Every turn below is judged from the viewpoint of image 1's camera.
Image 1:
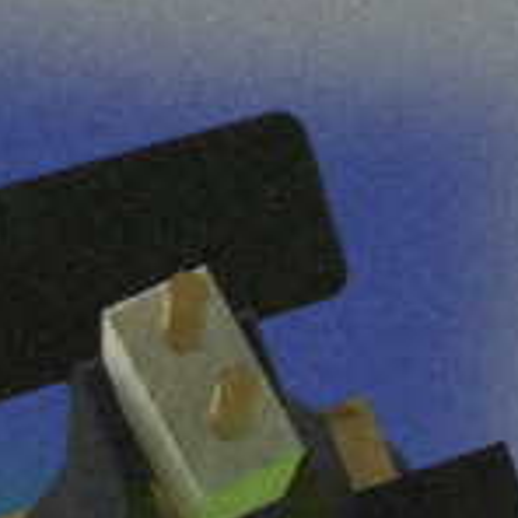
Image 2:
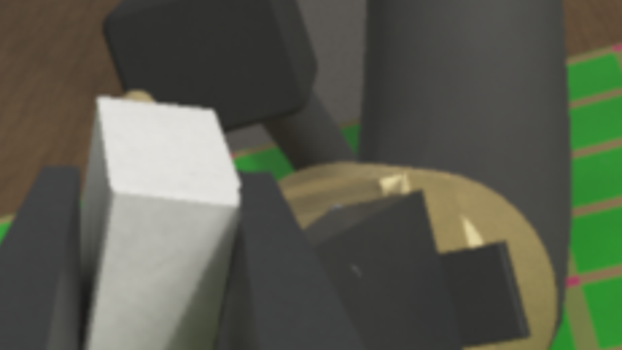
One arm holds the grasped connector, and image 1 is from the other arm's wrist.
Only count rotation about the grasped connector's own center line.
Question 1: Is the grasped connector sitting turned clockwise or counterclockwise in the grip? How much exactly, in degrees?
counterclockwise, 8 deg

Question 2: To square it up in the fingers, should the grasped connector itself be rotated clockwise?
yes
